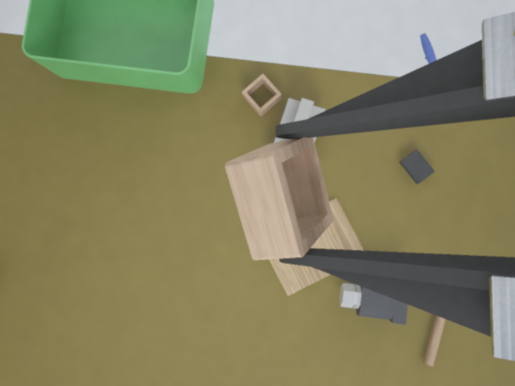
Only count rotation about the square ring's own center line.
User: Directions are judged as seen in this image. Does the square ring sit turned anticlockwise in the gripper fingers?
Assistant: yes
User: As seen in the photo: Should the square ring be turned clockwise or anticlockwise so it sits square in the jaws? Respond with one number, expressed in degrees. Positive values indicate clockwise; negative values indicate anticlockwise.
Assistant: 16
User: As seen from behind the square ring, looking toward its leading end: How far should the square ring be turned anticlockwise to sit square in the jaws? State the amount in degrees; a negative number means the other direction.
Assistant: -16
